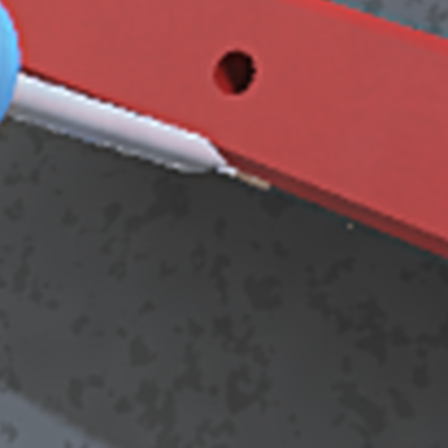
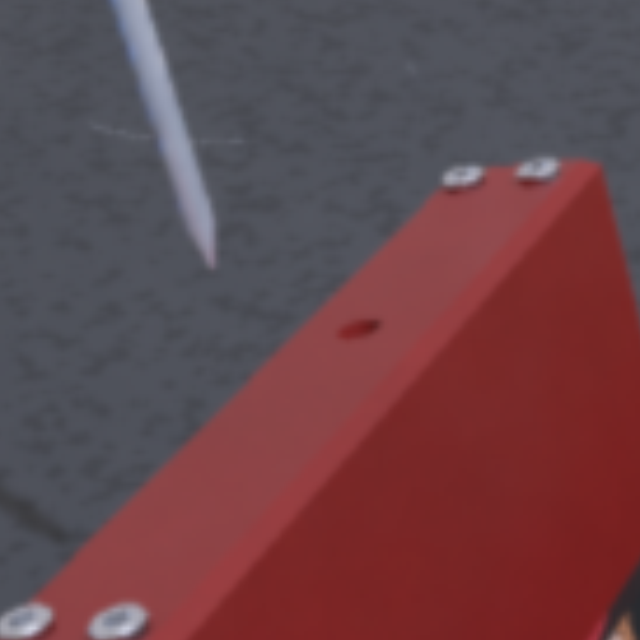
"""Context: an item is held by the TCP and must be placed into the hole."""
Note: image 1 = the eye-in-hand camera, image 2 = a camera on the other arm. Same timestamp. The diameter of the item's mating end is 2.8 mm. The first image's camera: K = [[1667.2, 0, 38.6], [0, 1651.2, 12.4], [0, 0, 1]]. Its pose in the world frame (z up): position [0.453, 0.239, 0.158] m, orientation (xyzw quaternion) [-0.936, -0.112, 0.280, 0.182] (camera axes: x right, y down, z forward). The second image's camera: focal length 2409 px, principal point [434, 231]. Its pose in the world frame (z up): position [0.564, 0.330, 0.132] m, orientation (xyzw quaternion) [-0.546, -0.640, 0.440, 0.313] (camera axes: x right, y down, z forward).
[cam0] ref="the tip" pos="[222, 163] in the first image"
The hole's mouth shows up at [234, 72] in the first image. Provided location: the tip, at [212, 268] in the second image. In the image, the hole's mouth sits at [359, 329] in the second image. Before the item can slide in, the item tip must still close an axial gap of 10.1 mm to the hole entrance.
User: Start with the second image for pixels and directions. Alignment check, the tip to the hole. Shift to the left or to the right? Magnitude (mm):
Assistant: 10 mm right
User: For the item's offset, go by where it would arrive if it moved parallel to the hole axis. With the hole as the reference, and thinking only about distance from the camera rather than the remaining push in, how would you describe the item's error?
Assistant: Closer to the camera than the target
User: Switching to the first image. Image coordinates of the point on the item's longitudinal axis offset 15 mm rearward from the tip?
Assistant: [119, 129]
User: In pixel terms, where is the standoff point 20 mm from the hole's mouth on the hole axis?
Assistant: [108, 19]
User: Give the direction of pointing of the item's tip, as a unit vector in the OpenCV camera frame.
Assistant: [0.56, 0.23, 0.79]
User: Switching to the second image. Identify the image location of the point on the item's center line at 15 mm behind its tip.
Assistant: [159, 101]
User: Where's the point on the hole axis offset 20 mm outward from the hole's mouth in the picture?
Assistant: [295, 114]
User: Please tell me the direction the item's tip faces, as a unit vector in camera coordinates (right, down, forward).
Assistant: [0.25, 0.91, 0.34]
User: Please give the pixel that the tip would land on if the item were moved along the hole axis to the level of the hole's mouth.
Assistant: [246, 375]
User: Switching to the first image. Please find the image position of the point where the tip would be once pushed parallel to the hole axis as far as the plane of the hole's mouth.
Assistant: [281, 182]
